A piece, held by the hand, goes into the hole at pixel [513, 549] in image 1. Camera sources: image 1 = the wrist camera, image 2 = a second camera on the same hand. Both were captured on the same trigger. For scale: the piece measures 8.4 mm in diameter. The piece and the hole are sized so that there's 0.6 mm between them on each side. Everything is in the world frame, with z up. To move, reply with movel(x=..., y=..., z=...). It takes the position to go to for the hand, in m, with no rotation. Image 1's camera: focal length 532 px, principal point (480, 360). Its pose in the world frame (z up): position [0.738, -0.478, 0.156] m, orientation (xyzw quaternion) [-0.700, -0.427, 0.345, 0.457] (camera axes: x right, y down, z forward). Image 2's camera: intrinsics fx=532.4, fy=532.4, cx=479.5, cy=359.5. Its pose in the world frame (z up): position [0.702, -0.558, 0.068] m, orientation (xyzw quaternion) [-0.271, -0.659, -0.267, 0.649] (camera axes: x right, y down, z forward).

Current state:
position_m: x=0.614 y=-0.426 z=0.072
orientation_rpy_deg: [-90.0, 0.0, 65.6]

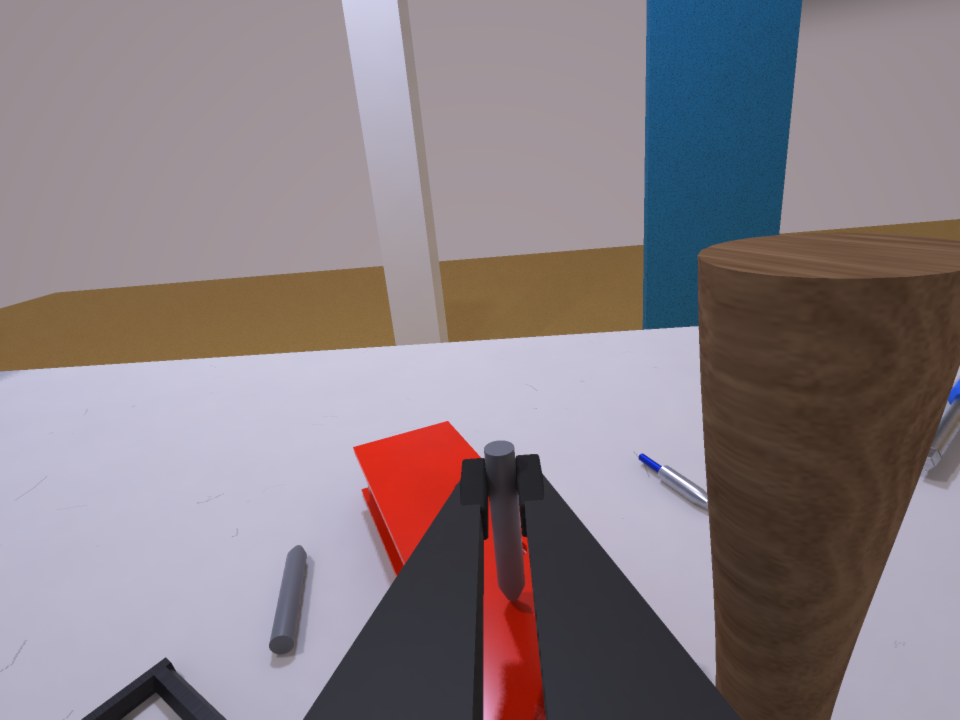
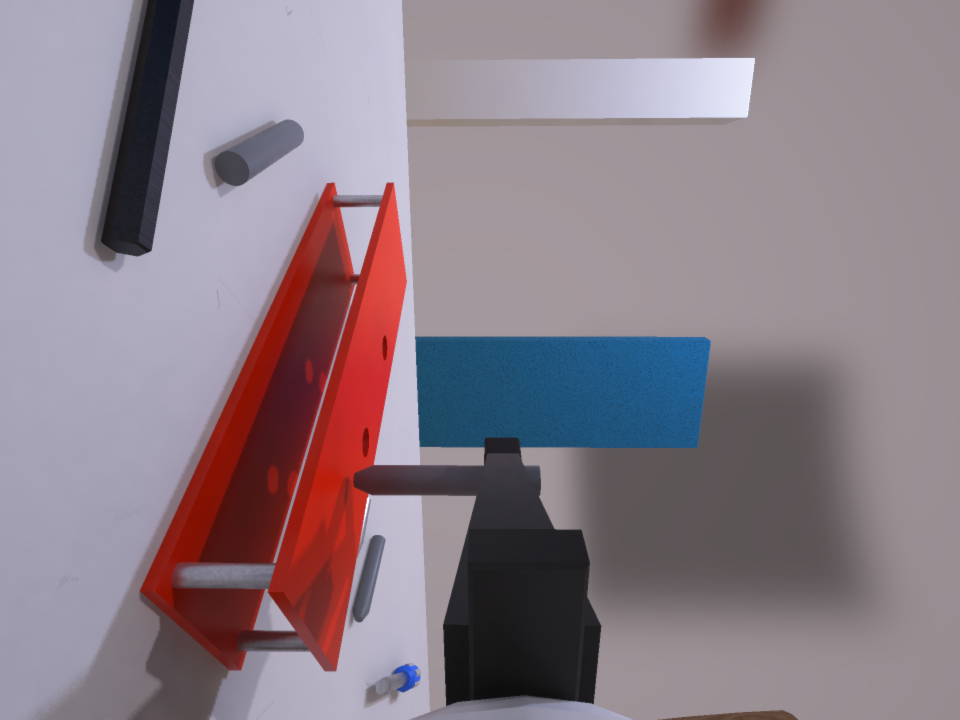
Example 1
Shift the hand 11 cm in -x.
movel(x=0.504, y=-0.426, z=0.072)
